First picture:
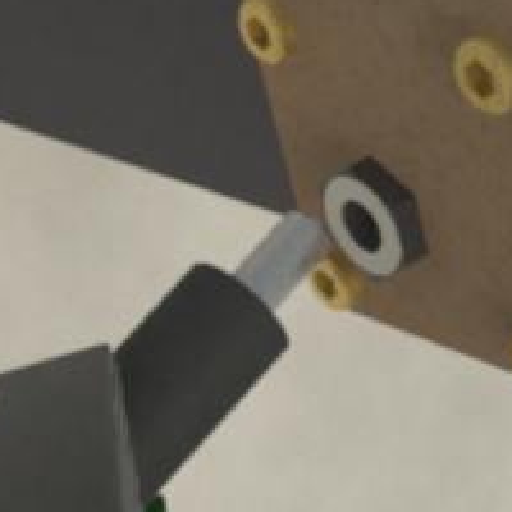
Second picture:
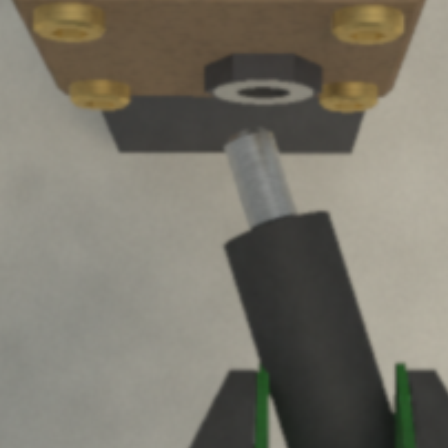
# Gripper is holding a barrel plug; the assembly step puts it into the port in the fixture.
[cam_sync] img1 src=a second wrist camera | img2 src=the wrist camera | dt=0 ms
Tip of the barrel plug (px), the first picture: (314, 225)
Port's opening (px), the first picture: (361, 226)
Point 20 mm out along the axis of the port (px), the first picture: (200, 324)
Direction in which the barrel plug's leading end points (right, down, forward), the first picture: [0.67, -0.72, 0.21]
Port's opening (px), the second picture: (263, 92)
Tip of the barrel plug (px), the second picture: (246, 133)
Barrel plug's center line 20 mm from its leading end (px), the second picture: (301, 309)
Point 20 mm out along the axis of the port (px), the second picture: (263, 277)
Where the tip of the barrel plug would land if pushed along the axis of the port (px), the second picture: (246, 95)
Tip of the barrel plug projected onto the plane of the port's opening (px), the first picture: (346, 206)
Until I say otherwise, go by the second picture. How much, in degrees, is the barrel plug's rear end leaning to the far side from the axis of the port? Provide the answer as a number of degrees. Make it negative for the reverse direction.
-1.6
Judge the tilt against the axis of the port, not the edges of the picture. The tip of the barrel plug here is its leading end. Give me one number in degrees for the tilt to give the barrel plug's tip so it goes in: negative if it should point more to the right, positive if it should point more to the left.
-17.4°
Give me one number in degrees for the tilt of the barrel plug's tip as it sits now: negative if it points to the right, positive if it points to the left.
+17.4°
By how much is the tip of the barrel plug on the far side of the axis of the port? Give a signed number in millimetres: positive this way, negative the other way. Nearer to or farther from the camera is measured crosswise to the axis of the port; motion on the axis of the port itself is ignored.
1.6
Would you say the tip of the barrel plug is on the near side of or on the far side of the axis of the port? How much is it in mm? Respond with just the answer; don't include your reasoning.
1.6 mm to the far side
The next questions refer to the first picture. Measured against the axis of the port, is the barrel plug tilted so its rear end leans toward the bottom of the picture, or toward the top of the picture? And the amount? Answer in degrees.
15.8 deg down
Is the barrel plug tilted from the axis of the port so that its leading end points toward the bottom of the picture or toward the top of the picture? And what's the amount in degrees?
15.8 deg up
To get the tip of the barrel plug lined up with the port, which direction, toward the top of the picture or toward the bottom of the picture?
Down
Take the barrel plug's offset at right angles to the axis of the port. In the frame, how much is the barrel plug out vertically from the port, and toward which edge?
2.4 mm, toward the top edge
